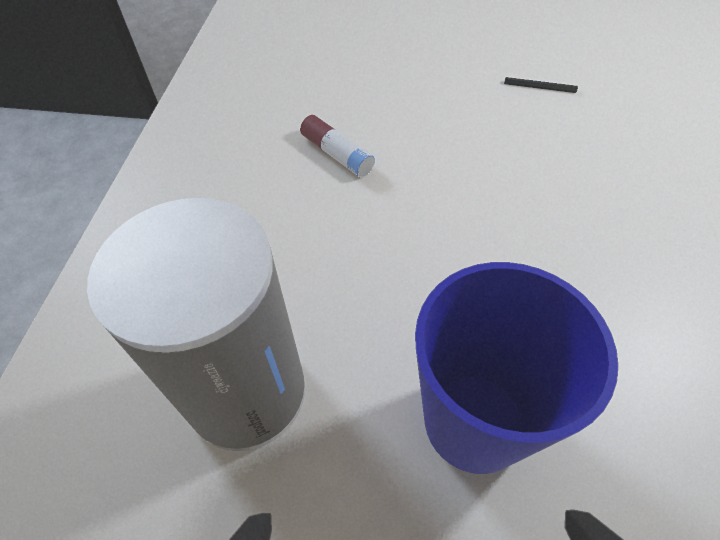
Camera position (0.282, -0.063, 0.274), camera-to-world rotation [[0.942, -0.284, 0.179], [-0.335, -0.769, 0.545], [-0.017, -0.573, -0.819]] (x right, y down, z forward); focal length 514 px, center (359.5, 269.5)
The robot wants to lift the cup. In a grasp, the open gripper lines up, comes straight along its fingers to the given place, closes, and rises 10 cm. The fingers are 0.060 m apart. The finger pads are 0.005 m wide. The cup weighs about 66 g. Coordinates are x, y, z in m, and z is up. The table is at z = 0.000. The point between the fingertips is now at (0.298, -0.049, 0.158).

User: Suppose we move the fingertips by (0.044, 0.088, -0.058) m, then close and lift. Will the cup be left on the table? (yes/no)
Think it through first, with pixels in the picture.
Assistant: Open fingertips: (347, 280) and (495, 278)
Their height above the table: 0.100 m
Way in: clear.
Between the pads: nothing. They close 0.008 m to the side of it.
Answer: yes
